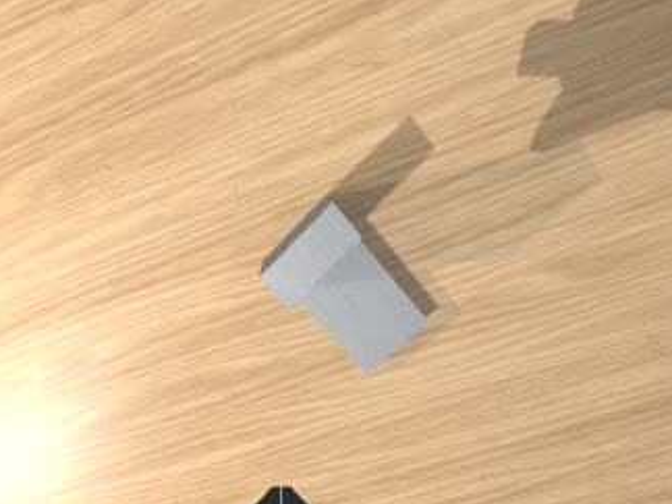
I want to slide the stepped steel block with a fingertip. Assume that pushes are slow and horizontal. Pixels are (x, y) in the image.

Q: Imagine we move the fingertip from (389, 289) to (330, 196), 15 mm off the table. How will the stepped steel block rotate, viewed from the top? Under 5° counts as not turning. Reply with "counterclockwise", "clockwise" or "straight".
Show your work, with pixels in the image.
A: In the image, it goes mostly up.
The center of mass is at (328, 273).
The push's line passes right of the center of mass.
Pushing up, right of the center of mass, turns it counterclockwise.
Answer: counterclockwise
